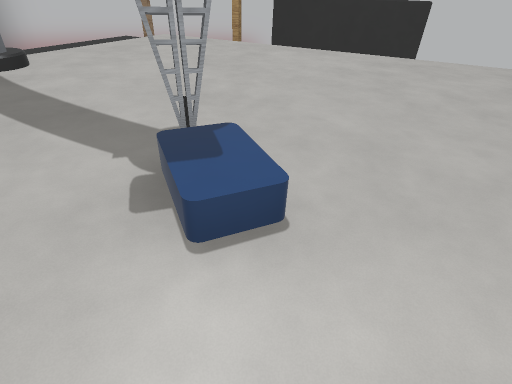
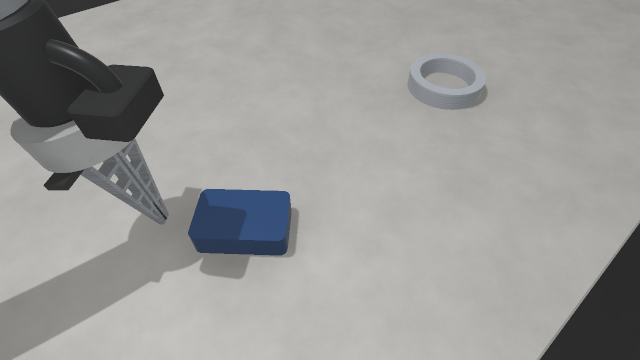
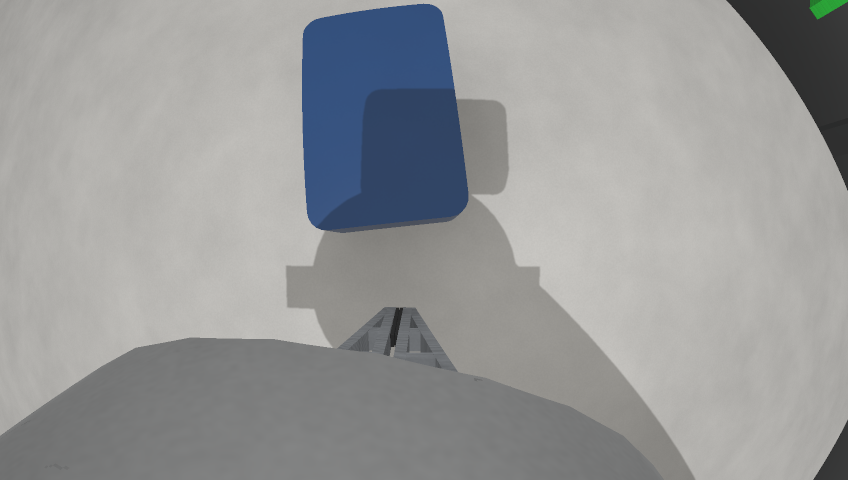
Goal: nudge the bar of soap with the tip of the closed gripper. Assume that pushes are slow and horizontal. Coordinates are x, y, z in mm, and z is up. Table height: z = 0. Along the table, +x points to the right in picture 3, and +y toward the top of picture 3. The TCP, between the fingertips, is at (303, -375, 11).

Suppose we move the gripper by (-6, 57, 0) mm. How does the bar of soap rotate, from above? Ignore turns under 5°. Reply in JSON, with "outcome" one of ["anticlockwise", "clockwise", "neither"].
{"outcome": "neither"}

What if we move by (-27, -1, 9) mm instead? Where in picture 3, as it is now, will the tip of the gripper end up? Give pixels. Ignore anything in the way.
(327, 318)

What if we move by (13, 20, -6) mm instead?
(431, 261)
